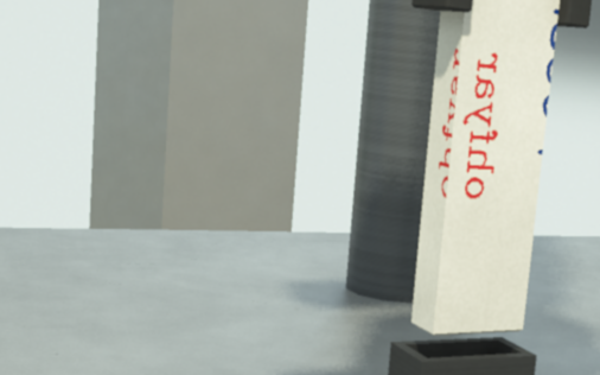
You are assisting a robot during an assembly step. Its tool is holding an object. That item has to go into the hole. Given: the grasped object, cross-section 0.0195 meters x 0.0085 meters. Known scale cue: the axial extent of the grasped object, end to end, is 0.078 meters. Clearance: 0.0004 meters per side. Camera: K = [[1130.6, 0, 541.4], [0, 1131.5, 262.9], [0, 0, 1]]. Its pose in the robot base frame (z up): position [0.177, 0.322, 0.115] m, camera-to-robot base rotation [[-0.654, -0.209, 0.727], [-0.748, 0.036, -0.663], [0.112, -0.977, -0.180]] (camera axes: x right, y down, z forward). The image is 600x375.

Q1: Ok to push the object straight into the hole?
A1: Yes. It's lined up and straight, so guide it straight in.
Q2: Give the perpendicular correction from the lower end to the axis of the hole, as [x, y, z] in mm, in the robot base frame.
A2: [0.2, 0.0, 0.0]
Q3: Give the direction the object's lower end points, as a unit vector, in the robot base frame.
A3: [0.00, 0.00, -1.00]
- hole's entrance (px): (464, 348)
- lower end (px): (467, 328)
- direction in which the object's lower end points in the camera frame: [-0.11, 0.98, 0.18]
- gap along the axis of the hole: 4 mm
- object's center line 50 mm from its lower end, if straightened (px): (494, 61)
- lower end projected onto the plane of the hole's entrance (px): (465, 349)
